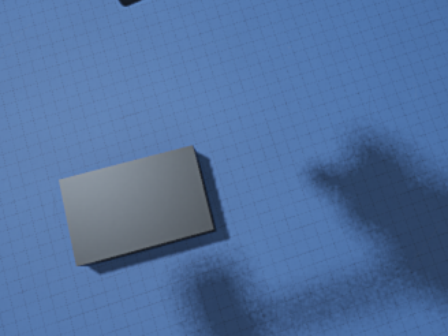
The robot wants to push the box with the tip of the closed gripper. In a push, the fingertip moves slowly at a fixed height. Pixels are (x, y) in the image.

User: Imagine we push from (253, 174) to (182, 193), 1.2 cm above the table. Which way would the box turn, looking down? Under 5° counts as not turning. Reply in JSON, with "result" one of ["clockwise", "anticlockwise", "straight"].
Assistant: {"result": "straight"}
